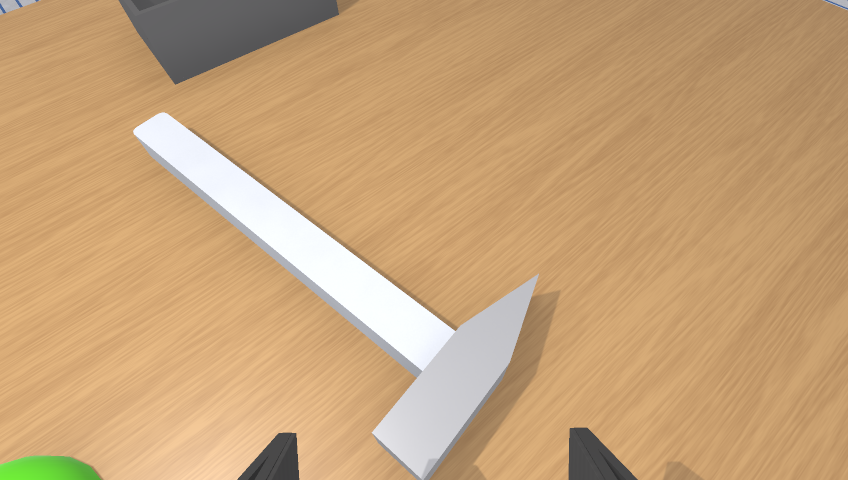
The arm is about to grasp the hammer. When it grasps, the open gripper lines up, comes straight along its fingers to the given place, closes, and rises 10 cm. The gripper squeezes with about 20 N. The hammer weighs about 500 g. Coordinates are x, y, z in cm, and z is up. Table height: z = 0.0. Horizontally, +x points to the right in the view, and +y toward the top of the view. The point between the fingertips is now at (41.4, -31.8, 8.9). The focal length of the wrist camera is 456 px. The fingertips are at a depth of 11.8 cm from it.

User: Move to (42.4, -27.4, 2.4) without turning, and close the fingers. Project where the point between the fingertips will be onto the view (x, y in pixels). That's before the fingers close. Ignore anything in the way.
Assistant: (456, 366)

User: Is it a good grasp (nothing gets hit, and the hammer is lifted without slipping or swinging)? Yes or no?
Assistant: No

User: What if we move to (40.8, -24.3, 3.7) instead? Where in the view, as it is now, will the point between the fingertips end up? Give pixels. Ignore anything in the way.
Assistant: (417, 287)

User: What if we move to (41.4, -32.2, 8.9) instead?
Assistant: (433, 475)

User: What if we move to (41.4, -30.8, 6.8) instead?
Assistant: (432, 432)
